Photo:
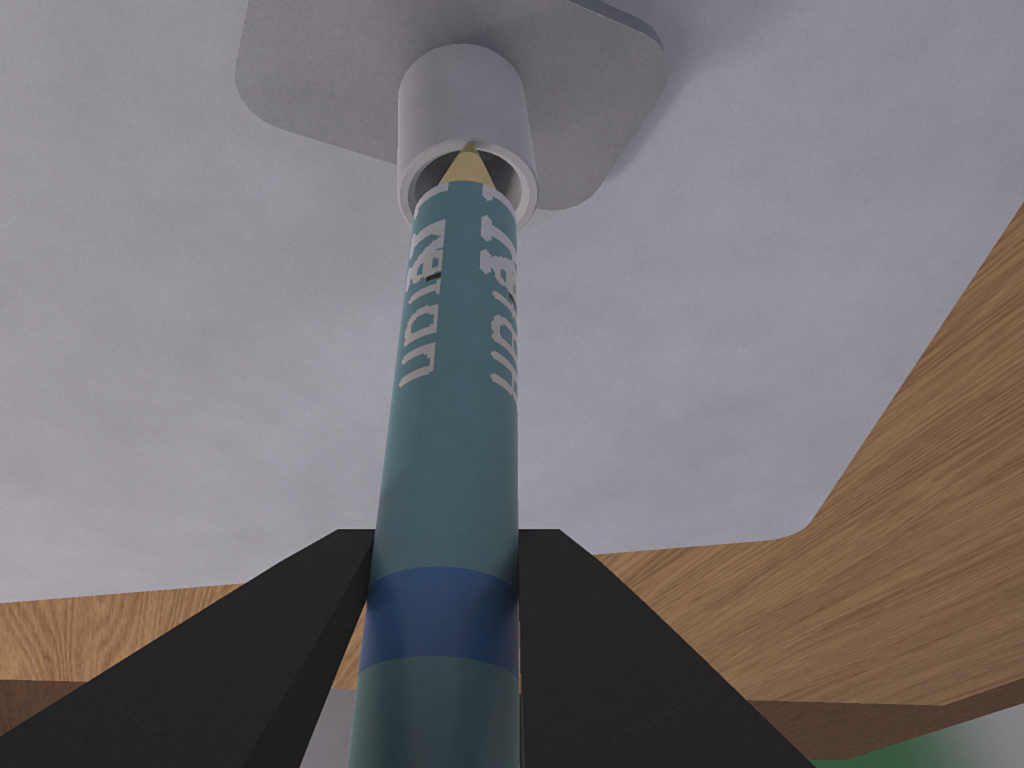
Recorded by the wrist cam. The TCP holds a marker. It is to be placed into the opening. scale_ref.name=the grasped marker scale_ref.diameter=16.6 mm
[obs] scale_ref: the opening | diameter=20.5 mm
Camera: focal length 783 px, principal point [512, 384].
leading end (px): [469, 146]
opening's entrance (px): [468, 198]
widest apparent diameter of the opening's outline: 108 px
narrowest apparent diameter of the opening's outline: 84 px
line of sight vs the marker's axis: 35°
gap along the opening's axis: 0.000 m
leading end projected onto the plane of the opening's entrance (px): [469, 145]
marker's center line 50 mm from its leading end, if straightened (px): [487, 370]
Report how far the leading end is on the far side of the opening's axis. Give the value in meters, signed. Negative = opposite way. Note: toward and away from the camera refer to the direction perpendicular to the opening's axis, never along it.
-0.012
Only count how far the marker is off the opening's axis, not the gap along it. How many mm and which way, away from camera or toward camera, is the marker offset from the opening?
12 mm toward the camera.
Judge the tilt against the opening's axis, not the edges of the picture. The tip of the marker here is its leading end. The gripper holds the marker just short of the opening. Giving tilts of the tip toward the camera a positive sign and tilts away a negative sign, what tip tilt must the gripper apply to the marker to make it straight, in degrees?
+3°
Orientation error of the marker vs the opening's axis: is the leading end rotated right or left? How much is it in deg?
right, 5°
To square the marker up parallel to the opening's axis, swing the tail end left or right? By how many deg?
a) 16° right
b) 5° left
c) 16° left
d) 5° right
d
